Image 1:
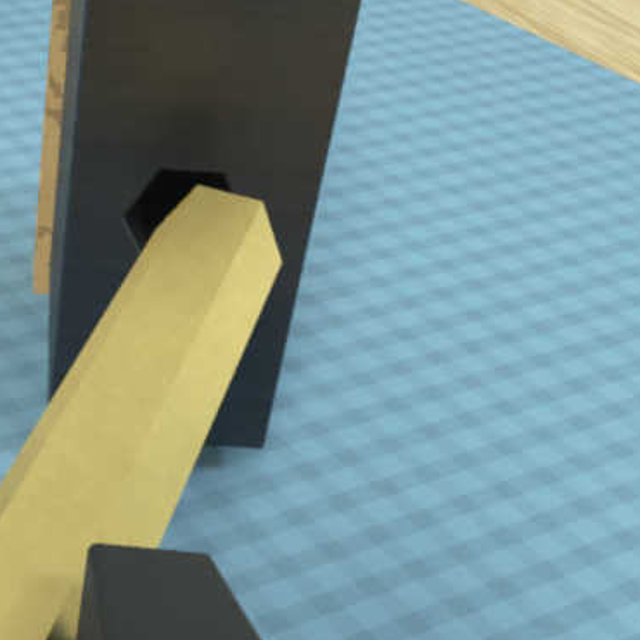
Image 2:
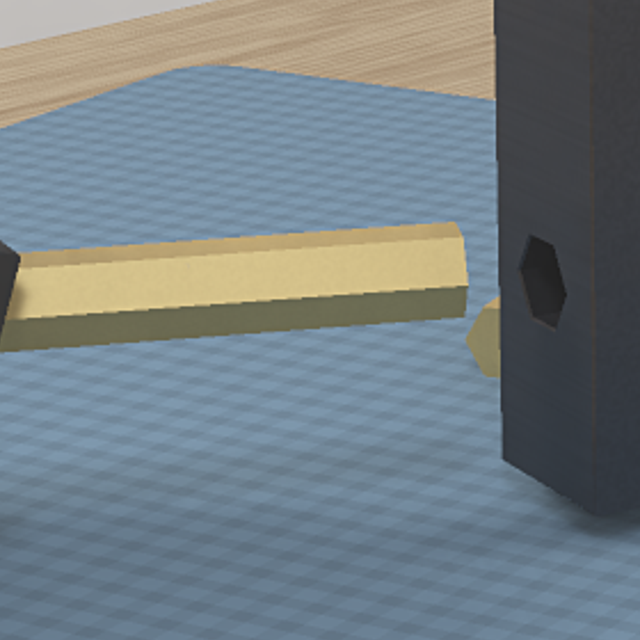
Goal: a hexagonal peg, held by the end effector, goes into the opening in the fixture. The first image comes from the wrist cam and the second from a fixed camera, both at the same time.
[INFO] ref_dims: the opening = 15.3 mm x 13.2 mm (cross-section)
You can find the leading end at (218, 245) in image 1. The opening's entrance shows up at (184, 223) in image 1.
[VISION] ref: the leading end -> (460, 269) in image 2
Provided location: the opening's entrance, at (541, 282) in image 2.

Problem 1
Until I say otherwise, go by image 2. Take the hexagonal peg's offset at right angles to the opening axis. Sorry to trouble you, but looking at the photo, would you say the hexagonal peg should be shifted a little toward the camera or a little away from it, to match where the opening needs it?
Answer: away
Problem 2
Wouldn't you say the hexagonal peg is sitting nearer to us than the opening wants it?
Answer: Yes
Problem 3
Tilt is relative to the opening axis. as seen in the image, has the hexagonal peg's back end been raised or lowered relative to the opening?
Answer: it's been raised.
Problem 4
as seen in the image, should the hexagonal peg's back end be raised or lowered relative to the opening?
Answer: it should be lowered.
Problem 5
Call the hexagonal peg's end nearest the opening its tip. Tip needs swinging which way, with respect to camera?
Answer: Away from the camera.
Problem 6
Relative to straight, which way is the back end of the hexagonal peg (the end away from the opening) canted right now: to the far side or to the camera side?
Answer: Far side
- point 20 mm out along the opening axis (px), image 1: (196, 303)
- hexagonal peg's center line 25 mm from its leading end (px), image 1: (162, 352)
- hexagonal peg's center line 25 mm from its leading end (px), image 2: (298, 281)
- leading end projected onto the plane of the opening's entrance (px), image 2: (548, 255)
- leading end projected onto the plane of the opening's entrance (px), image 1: (207, 186)
